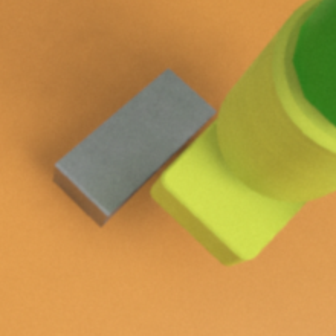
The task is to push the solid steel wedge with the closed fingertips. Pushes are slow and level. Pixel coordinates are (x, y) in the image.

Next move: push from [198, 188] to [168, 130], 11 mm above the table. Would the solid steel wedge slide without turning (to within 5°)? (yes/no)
no

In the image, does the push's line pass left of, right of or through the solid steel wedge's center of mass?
Right of it

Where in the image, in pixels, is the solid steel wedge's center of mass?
[121, 157]

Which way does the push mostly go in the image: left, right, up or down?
up
